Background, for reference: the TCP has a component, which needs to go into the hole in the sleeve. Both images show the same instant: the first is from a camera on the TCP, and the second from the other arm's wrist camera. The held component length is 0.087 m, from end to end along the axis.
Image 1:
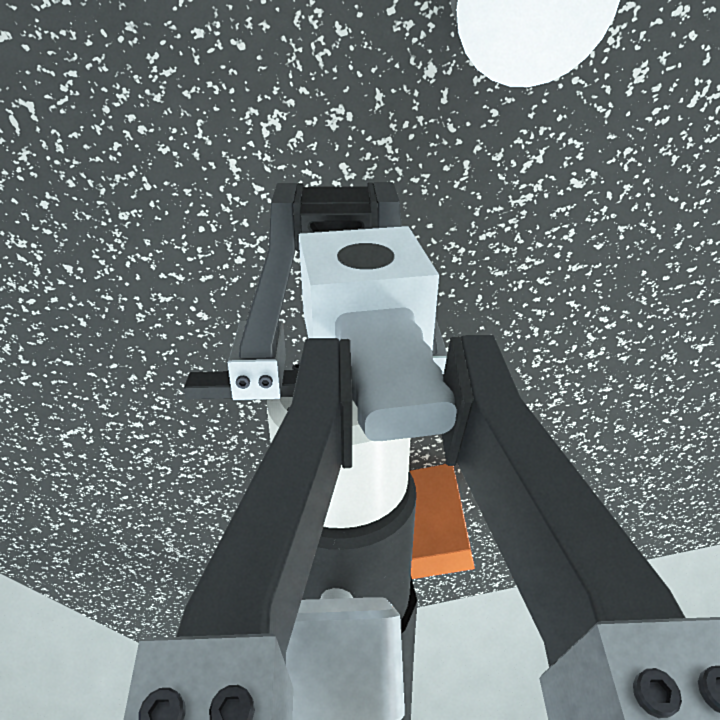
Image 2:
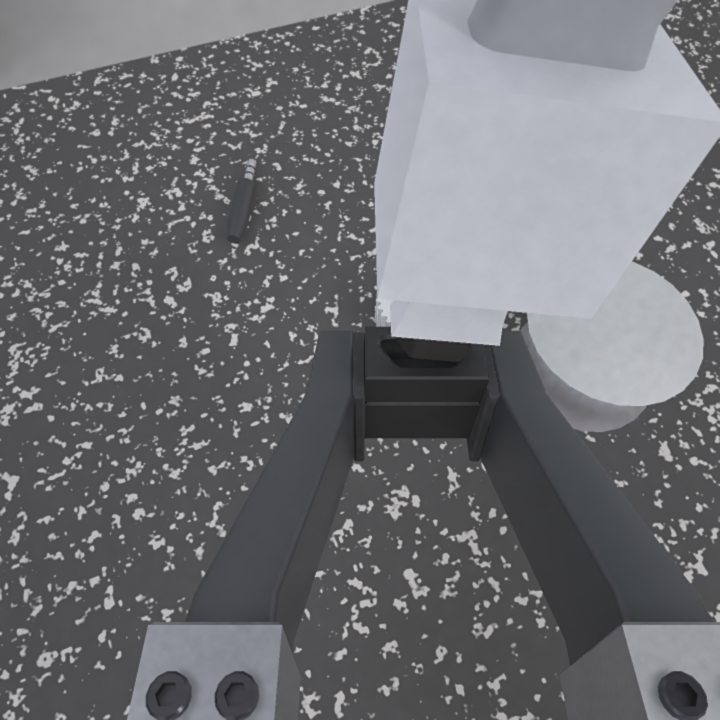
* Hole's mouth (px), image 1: (336, 232)
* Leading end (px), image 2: (434, 350)
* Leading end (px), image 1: (341, 235)
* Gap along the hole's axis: 1.1 mm
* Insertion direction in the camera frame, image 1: [-0.04, -0.60, 0.80]
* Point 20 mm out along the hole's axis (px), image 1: (336, 262)
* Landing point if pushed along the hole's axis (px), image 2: (433, 353)
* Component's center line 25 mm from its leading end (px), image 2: (476, 243)

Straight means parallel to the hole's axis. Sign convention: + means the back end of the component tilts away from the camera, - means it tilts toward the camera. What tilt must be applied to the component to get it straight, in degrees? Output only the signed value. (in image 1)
+2

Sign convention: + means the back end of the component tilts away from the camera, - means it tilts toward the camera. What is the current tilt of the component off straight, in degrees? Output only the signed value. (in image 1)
-2
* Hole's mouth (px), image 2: (425, 350)
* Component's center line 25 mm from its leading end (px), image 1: (354, 272)
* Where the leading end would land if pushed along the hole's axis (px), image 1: (340, 234)
